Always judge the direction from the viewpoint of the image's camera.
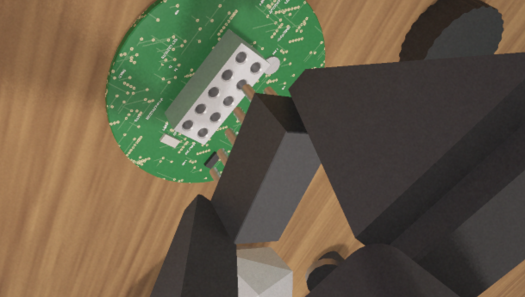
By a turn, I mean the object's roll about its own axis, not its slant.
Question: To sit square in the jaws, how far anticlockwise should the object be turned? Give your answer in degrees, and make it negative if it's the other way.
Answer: -22
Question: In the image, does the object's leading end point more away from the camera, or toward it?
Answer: Away
